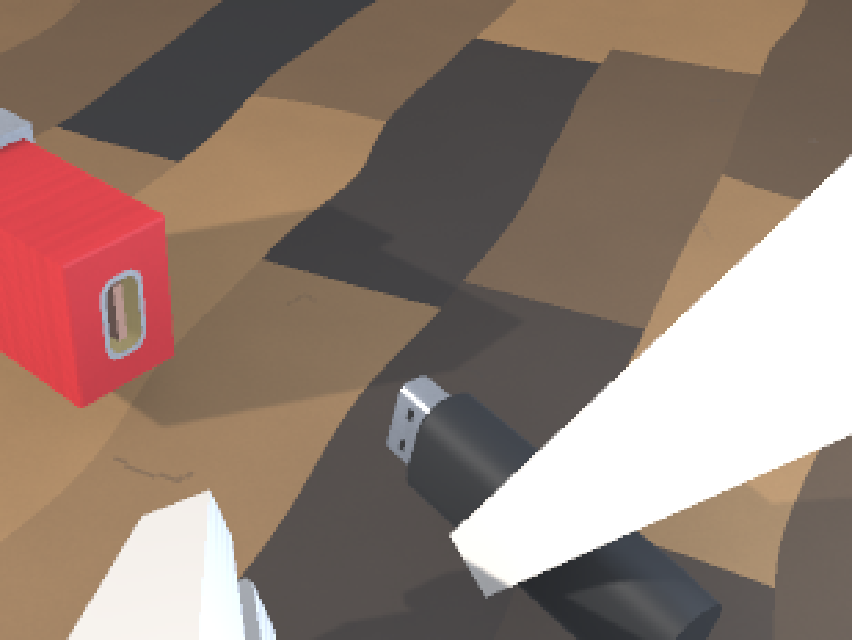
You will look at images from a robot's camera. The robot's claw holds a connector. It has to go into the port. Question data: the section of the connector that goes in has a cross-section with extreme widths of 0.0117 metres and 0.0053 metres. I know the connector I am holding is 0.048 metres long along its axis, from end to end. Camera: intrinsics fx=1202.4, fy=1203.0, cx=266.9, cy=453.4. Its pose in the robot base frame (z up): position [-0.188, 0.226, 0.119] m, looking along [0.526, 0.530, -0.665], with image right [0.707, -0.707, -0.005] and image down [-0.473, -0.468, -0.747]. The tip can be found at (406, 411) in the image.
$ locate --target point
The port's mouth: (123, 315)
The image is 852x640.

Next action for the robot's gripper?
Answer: Swing the connector's back end 9 degrees toward the top of the picture and 3 degrees further from the camera, pivoting on its tip. Roll it 6 degrees anticlockwise, as seen from its back end. Shift the connector 8.9 mm toward the bottom of the picture and 13.5 mm nearer to the camera. Then push it straight in.

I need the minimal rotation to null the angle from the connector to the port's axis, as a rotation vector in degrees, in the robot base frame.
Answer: [-4, 0, 9]

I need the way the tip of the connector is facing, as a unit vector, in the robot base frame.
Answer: [0.15, 0.99, 0.07]

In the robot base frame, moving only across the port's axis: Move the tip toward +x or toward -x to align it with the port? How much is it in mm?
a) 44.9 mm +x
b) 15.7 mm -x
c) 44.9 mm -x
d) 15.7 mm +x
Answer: b

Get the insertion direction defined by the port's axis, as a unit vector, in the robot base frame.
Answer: [0.00, 1.00, 0.00]
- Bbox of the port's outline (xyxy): [105, 276, 141, 352]
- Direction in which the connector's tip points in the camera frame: [-0.59, -0.59, 0.56]
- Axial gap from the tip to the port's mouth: 40.1 mm
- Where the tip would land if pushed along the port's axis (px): (205, 294)
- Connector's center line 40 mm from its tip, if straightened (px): (666, 564)
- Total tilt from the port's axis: 10 degrees
